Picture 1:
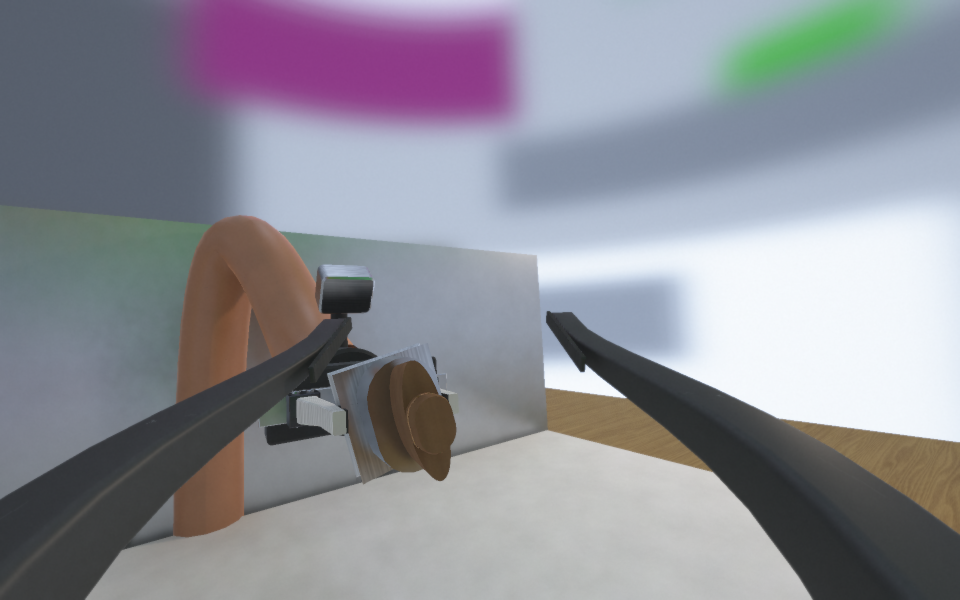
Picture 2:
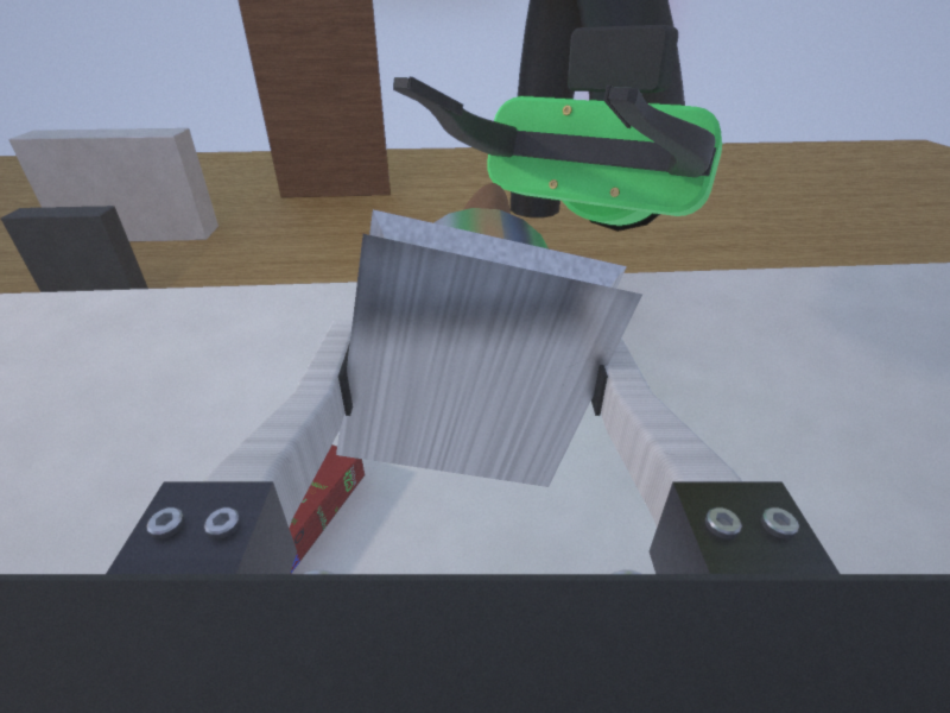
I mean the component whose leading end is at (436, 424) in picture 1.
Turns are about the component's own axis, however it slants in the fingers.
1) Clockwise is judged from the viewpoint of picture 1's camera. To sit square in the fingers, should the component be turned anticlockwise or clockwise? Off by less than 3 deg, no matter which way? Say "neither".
Clockwise
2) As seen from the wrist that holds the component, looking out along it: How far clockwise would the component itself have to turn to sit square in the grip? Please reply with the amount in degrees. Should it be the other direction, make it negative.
-14
